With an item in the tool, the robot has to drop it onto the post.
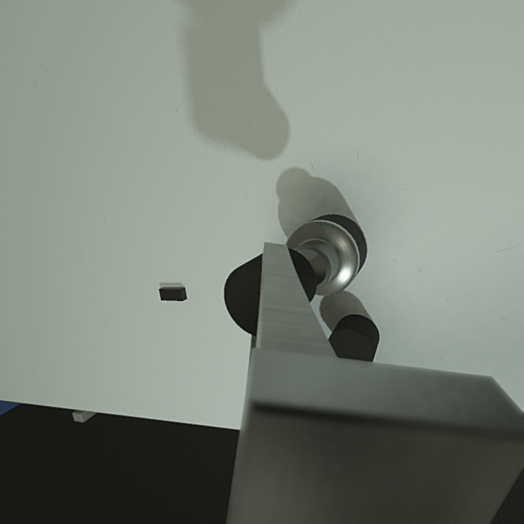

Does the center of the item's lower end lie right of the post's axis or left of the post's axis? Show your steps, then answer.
Leading end at (284, 279), post at (307, 268)
Gap along the axis ≈ 39.0 mm
Pushed straight on, it lands at (309, 260)
Its miss has a component of 1.6 px right
Scale that way ≈ 1.68 px/mm
Offset = 1.6 / 1.68 = 1.0 mm
Answer: right
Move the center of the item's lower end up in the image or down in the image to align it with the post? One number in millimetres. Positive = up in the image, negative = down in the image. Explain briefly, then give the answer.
Leading end at (284, 279), post at (307, 268)
Gap along the axis ≈ 39.0 mm
Pushed straight on, it lands at (309, 260)
Its miss has a component of 8.0 px up in the image
Scale that way ≈ 1.67 px/mm
Offset = 8.0 / 1.67 = 4.8 mm
Answer: -4.8
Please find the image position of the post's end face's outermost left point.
(286, 265)
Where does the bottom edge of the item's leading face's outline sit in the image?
(284, 310)
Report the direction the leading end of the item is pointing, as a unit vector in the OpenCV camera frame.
[0.45, -0.28, 0.85]
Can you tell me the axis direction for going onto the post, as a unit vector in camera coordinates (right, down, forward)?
[0.43, -0.24, 0.87]
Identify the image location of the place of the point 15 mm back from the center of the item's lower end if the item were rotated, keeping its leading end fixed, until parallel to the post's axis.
(271, 289)
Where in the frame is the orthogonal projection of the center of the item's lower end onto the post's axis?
(282, 289)
